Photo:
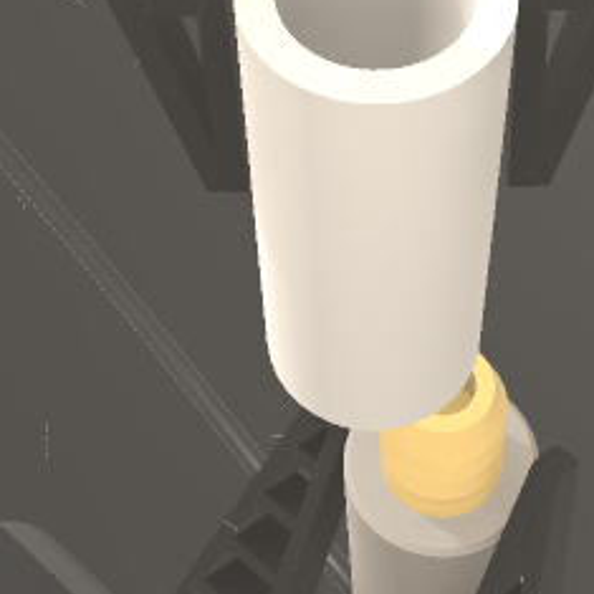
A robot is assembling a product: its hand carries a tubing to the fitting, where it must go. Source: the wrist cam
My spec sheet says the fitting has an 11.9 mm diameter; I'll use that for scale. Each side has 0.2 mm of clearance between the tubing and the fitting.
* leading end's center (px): [373, 332]
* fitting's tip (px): [443, 384]
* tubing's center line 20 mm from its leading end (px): [374, 198]
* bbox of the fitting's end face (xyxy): [392, 339, 494, 432]
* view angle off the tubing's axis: 27.8°
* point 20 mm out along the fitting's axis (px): [446, 267]
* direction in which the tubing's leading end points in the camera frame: [0.00, 0.62, 0.78]
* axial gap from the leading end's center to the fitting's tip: 17.0 mm
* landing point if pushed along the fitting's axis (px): [377, 429]
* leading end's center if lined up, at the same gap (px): [446, 286]
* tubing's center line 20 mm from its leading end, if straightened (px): [368, 192]
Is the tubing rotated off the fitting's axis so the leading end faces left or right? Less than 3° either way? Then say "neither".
neither
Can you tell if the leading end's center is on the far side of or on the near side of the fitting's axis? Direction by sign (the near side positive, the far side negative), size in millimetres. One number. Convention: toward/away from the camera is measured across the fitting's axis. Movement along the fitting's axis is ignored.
+4.3
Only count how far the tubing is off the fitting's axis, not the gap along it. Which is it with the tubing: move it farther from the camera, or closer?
Move it farther from the camera, 4.3 mm.
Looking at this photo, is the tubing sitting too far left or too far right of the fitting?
It's sitting too far left.
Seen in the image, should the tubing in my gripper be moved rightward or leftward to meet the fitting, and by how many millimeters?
Rightward, 5.9 mm
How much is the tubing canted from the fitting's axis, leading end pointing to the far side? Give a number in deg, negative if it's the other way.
+1.6
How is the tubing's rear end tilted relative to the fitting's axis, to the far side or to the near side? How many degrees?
1.6° to the near side
